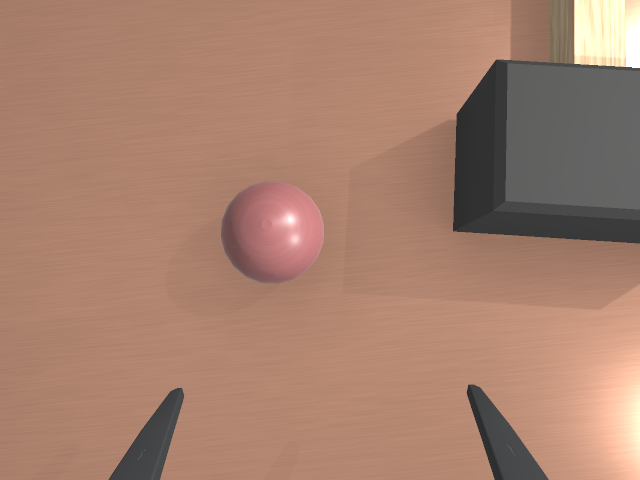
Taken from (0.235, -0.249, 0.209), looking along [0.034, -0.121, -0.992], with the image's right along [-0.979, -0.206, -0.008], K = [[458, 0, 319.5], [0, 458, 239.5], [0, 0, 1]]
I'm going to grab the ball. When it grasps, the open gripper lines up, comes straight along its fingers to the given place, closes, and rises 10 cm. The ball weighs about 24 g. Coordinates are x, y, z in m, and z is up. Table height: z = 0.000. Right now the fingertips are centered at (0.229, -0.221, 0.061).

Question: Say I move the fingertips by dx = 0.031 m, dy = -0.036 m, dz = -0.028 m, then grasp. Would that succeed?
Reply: No.

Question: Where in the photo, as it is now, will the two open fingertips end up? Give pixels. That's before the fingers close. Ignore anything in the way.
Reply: (150, 264) and (380, 261)

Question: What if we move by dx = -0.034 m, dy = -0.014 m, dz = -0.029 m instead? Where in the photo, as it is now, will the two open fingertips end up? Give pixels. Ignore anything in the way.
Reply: (302, 357) and (538, 354)

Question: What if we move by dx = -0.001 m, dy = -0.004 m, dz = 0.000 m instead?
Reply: (190, 380) and (473, 377)

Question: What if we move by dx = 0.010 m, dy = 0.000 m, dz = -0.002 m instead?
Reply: (154, 384) and (434, 380)

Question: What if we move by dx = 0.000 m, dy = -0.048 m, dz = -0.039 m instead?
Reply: (240, 254) and (457, 251)
